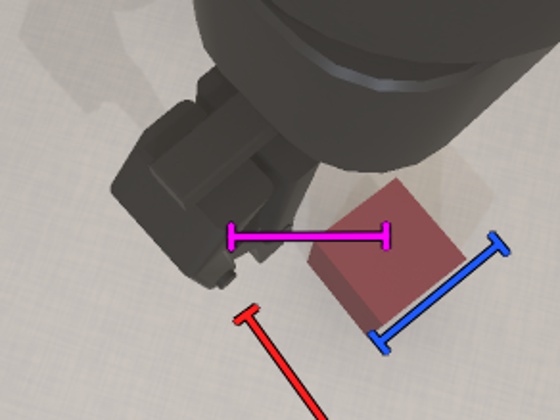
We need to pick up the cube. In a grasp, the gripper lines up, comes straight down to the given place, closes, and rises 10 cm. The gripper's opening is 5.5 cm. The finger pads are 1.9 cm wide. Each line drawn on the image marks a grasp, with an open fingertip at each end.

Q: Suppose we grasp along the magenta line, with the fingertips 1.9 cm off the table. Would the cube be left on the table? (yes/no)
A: yes
